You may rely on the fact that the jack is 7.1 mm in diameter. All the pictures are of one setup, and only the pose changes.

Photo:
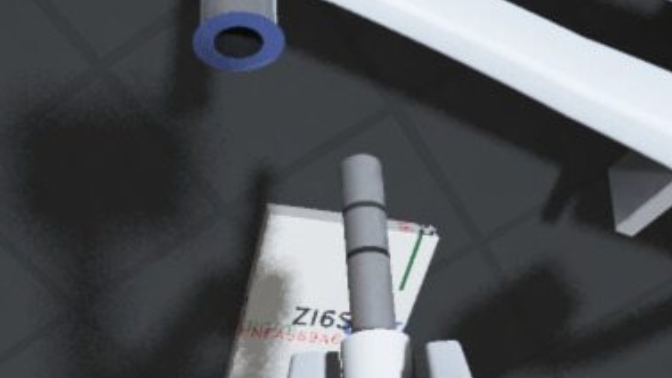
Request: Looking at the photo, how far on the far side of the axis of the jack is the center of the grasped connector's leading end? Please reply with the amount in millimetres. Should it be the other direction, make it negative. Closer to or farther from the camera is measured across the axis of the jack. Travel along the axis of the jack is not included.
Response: +18
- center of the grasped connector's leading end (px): (359, 161)

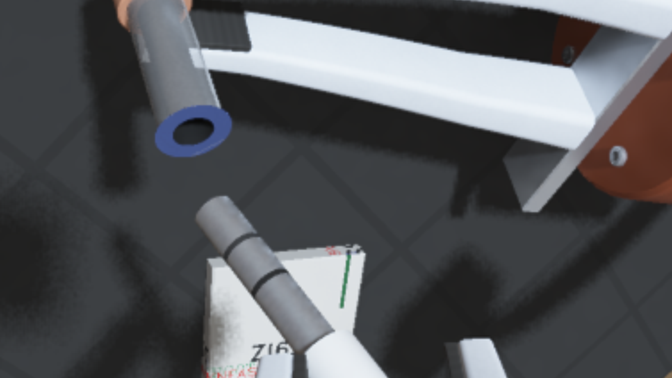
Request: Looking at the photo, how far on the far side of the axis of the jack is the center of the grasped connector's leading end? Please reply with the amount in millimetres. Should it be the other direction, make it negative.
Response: -3
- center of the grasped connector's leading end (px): (210, 207)

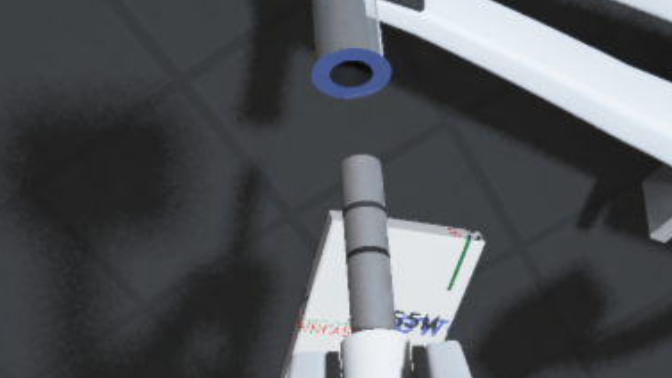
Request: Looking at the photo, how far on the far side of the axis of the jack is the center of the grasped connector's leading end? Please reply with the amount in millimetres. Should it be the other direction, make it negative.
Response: 0
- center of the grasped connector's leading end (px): (359, 161)

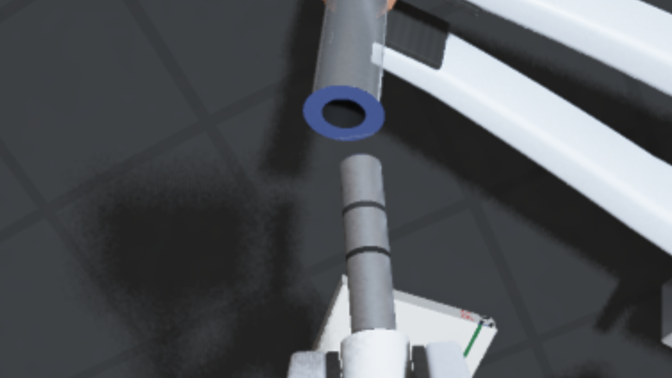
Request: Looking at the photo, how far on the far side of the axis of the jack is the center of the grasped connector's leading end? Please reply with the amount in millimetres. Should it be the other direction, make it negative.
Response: -1
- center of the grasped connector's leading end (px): (359, 161)

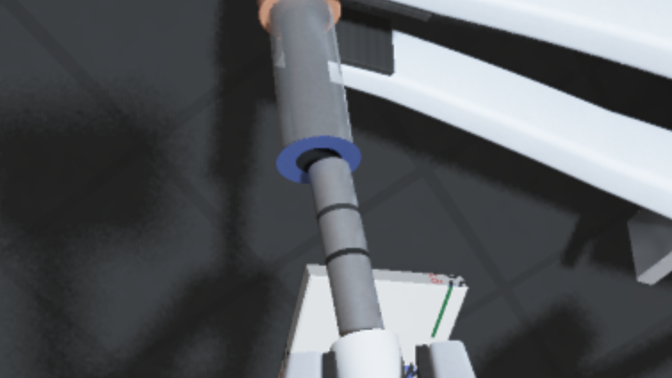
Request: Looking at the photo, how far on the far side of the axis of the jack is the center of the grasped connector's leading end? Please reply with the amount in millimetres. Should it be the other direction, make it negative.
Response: 0
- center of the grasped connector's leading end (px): (327, 165)

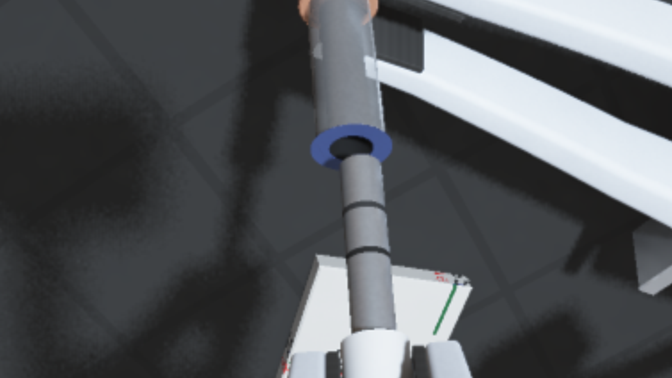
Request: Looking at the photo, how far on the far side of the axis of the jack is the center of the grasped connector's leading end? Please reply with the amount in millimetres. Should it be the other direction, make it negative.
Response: -3
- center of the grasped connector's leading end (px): (359, 161)

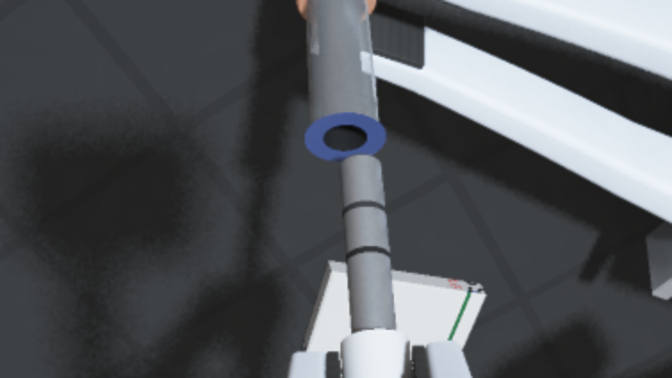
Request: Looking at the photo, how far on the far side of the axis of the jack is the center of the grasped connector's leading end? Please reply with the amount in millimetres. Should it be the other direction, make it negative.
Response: -3
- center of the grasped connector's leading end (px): (359, 161)

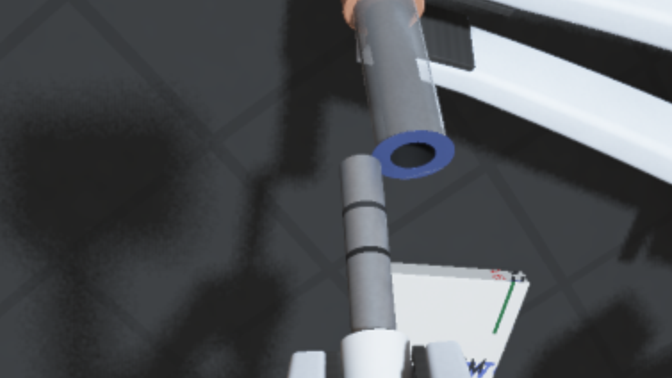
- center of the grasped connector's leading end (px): (359, 161)
